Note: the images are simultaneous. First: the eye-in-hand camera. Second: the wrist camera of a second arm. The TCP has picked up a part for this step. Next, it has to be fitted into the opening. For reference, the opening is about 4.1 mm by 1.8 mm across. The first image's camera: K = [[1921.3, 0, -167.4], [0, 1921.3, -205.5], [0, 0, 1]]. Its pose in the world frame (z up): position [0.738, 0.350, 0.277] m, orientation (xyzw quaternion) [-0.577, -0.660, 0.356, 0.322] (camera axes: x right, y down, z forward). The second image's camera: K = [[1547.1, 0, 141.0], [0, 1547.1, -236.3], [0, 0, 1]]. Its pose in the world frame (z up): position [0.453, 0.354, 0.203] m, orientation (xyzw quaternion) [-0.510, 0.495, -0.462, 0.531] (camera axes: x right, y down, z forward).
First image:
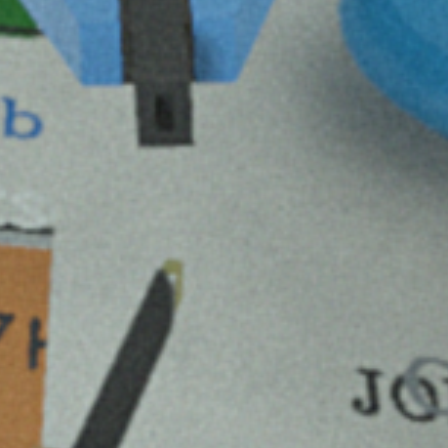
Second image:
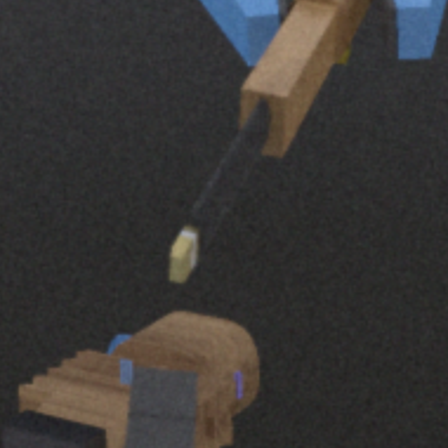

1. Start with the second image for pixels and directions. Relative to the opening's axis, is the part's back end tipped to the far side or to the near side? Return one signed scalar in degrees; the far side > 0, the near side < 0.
1

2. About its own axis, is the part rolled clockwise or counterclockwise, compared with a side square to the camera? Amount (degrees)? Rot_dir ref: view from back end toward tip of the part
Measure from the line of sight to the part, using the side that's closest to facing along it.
clockwise, 23°

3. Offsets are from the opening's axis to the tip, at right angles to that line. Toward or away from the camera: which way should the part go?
Toward the camera

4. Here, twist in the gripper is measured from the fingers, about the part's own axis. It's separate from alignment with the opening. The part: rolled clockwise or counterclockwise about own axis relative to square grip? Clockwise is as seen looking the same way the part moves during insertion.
counterclockwise

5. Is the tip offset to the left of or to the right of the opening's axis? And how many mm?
right, 0.3 mm
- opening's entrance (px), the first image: (164, 113)
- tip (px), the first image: (176, 273)
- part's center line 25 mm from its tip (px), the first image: (101, 436)
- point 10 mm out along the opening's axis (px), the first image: (169, 158)
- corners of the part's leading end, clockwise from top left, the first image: (169, 258), (182, 260), (182, 288), (170, 286)
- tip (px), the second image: (175, 269)
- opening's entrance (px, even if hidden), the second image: (162, 403)
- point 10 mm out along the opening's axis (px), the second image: (168, 330)
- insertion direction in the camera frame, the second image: [-0.06, 0.29, -0.95]
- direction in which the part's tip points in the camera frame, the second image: [-0.34, 0.25, -0.91]
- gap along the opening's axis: 24.9 mm
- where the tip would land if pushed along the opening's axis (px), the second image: (163, 439)
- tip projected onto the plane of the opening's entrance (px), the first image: (163, 148)

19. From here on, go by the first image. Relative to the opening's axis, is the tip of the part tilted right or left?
right

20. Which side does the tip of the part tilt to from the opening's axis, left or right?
right
